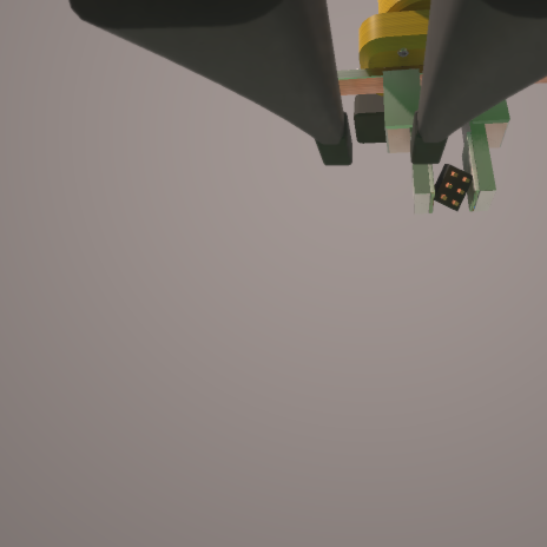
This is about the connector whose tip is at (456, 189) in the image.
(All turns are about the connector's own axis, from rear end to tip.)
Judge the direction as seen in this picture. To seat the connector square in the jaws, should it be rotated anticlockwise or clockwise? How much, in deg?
29 deg anticlockwise

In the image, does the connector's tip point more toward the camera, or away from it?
toward
